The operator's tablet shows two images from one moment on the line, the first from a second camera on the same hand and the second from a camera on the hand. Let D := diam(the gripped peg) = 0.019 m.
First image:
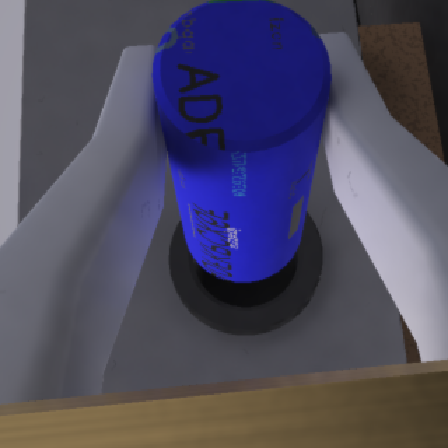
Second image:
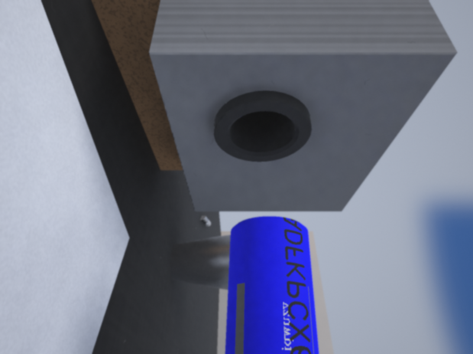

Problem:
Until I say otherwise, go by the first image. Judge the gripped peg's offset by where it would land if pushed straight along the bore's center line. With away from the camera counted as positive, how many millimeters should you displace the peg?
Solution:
6.0 mm
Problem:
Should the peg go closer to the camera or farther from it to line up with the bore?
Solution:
Farther
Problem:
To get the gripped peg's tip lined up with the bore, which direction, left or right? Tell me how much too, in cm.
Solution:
0.01 cm left
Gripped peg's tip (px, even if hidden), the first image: [243, 226]
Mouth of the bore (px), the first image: [246, 254]
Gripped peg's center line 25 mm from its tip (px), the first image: [243, 165]
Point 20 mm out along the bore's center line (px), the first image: [242, 221]
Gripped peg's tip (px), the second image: [268, 229]
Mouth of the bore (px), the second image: [262, 136]
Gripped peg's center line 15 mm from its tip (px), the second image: [270, 293]
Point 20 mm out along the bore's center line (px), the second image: [265, 191]
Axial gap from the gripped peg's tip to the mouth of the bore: 3.40 cm
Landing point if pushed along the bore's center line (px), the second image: [262, 123]
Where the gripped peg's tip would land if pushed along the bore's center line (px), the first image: [249, 282]
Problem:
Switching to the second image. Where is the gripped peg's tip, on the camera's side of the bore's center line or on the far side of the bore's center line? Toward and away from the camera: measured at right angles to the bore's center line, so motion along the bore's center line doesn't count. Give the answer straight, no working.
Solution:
Camera's side
